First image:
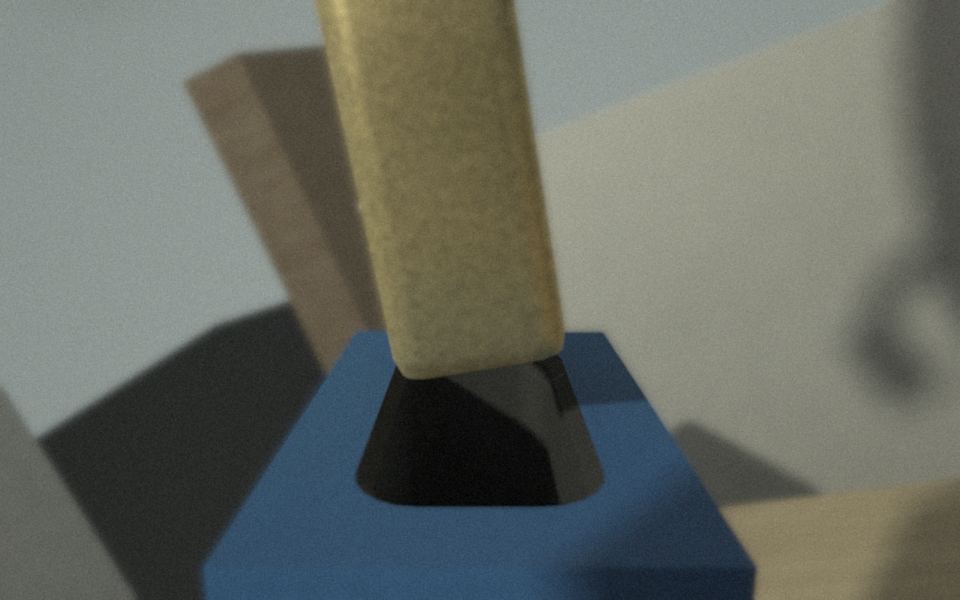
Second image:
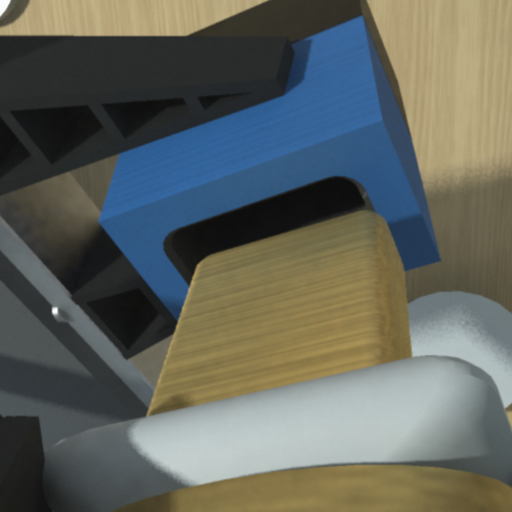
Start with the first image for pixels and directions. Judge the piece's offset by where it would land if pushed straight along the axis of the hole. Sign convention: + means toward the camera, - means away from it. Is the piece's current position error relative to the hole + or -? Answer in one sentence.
The error is -.
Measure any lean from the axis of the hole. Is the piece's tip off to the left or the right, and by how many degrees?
The right, 10°
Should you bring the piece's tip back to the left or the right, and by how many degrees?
The left, 10°
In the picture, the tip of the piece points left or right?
right
